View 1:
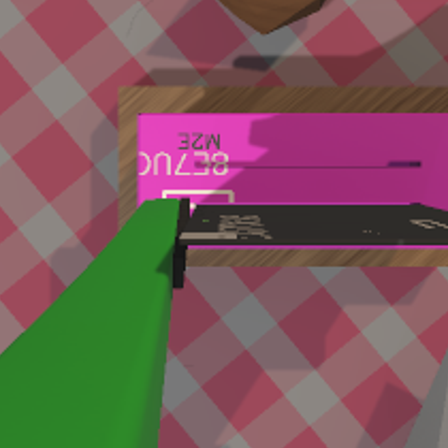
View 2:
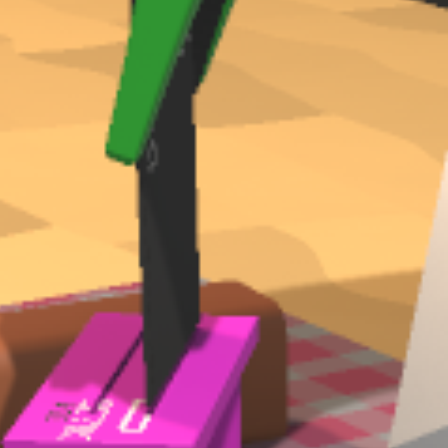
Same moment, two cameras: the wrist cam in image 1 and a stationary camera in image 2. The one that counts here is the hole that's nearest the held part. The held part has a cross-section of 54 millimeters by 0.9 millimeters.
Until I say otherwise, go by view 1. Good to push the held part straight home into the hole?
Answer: Yes. It's lined up and straight, so push it straight in.
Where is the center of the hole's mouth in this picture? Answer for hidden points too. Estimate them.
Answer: (308, 205)
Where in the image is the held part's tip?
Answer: (309, 206)
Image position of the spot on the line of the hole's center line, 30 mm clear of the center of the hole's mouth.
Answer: (322, 214)
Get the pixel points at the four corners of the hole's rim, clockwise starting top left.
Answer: (199, 202), (417, 202), (417, 208), (199, 208)
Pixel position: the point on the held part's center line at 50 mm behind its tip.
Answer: (336, 222)
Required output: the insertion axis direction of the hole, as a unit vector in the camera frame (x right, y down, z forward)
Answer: [0.00, 0.00, 1.00]
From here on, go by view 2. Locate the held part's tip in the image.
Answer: (174, 361)
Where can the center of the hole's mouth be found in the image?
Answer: (174, 369)
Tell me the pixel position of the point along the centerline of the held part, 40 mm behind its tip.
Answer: (167, 142)
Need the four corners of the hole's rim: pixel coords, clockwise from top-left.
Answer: (193, 329), (201, 329), (152, 414), (144, 414)
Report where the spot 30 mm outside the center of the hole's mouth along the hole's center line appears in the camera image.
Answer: (169, 207)
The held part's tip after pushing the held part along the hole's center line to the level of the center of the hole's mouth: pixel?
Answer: (174, 369)
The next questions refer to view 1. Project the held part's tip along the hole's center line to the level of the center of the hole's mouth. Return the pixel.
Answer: (308, 205)
